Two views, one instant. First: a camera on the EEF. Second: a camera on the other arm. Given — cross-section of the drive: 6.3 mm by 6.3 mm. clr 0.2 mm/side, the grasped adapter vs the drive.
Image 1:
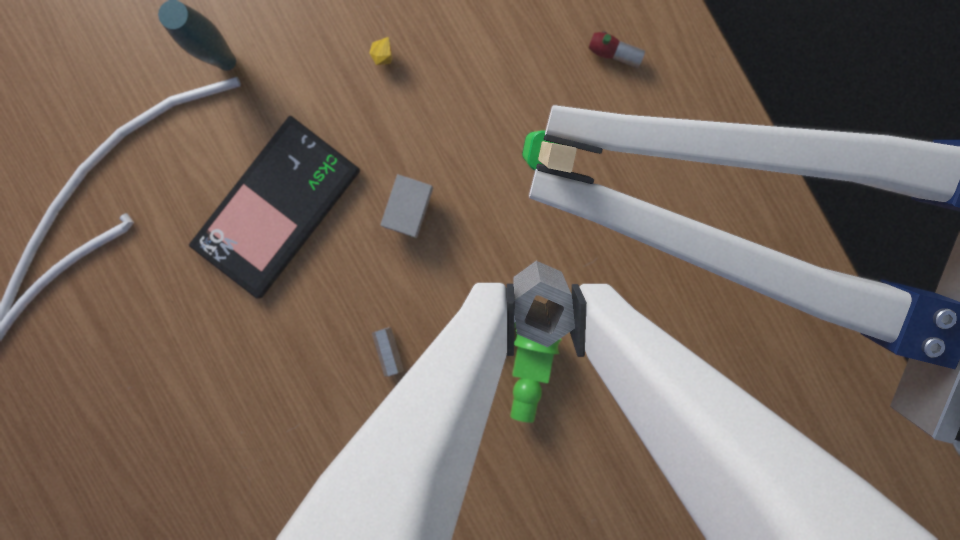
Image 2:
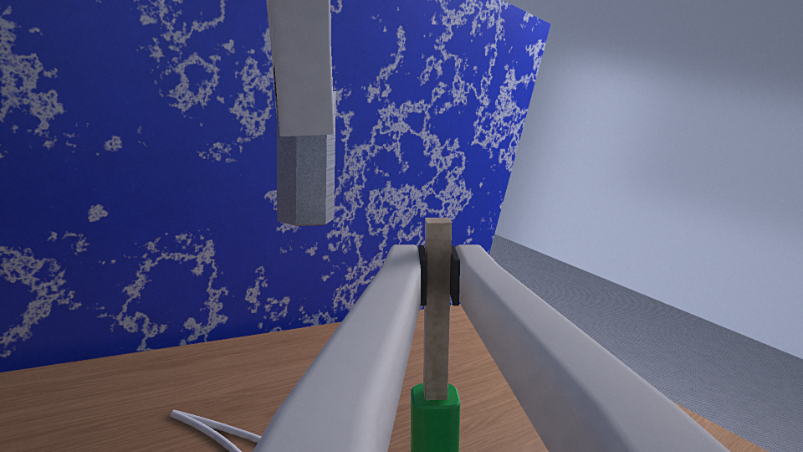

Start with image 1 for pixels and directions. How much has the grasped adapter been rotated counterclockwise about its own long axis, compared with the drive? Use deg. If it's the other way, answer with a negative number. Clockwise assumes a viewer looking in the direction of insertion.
-12

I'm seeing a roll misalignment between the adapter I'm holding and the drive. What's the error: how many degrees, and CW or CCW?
12° CW

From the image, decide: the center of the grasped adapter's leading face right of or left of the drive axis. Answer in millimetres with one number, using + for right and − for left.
-5

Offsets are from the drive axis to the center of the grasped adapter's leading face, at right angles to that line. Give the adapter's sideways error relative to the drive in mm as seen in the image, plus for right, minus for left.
-5 mm

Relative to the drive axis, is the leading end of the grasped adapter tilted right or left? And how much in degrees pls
1 degree right

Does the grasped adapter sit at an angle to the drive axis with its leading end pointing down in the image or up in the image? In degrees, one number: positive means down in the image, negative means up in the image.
3

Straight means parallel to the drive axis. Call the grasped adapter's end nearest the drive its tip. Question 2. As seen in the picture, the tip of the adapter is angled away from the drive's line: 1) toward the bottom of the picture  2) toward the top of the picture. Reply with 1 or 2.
1

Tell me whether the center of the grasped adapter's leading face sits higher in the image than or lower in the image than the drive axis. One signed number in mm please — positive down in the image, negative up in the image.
34

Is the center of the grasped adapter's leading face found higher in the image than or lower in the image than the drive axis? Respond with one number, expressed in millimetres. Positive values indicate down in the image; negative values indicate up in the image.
34
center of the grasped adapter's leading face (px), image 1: (539, 287)
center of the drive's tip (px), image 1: (561, 157)
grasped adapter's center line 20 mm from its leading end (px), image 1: (542, 303)
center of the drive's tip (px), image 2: (438, 220)
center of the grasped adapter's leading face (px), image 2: (306, 220)
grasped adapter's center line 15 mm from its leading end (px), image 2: (306, 161)
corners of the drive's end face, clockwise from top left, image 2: (424, 217), (448, 217), (452, 222), (427, 223)
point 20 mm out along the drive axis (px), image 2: (439, 142)
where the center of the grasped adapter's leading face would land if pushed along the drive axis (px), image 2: (306, 222)
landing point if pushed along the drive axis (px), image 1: (539, 287)

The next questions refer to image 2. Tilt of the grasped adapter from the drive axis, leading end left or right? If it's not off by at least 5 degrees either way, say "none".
none

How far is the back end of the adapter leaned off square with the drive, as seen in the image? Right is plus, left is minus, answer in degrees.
2°
